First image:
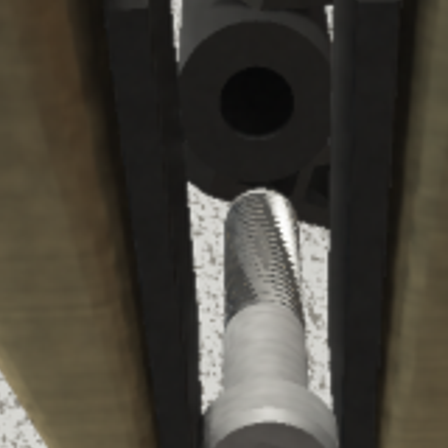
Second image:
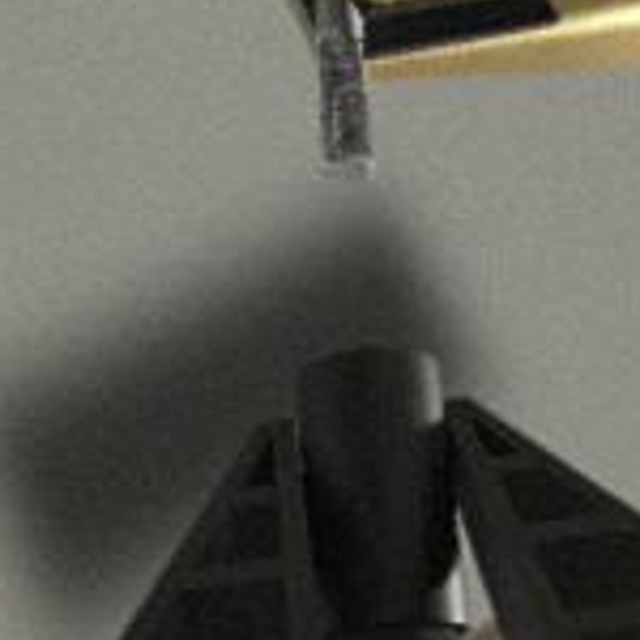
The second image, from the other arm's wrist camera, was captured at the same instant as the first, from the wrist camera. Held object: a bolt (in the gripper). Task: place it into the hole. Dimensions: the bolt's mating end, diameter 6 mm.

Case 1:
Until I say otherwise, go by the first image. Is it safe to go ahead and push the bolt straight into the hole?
Yes. It's lined up and straight, so slide it straight in.
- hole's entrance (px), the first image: (256, 103)
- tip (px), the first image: (261, 223)
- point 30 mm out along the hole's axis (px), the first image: (262, 250)
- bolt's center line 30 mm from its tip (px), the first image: (267, 417)
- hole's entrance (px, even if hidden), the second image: (367, 374)
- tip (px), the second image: (348, 170)
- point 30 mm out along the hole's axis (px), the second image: (347, 133)
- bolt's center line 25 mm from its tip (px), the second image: (337, 10)
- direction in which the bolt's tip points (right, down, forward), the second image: [0.06, 0.79, -0.62]
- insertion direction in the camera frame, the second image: [0.07, 0.79, -0.61]
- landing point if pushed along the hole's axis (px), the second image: (365, 374)
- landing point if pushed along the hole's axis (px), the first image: (257, 105)
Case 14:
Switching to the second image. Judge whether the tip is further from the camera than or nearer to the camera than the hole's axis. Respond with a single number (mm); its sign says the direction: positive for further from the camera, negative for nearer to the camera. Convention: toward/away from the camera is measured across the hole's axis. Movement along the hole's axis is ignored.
-0.1
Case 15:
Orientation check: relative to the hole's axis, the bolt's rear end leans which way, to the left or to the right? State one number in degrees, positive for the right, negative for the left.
1
